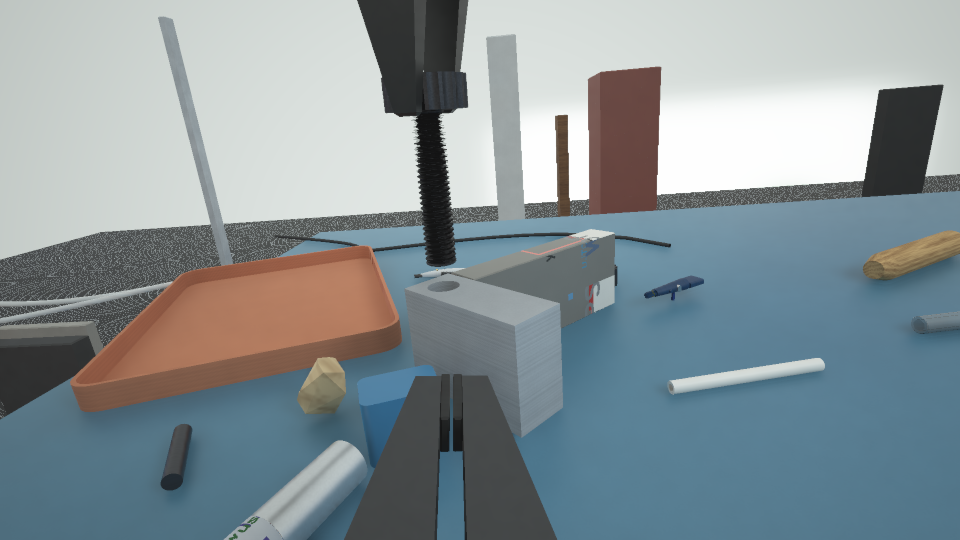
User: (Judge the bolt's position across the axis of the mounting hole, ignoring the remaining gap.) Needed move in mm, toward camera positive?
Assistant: 4.4 mm

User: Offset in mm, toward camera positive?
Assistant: -4.4 mm
